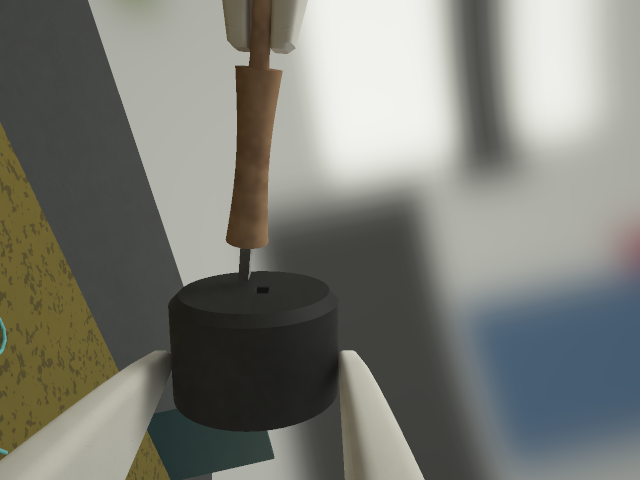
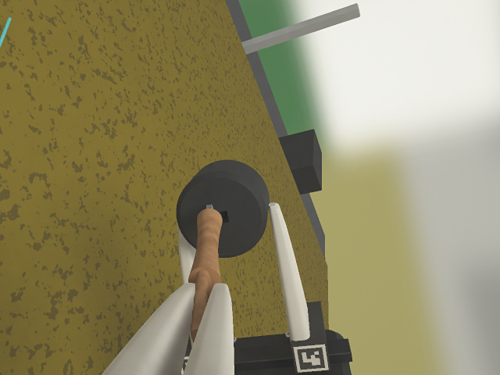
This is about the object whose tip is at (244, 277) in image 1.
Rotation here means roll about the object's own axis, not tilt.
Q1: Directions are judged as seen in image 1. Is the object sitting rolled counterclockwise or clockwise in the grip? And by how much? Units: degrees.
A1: Counterclockwise, 10°
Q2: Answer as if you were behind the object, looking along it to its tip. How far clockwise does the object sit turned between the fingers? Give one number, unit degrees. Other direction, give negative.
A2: -10
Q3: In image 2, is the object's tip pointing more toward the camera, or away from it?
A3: Away
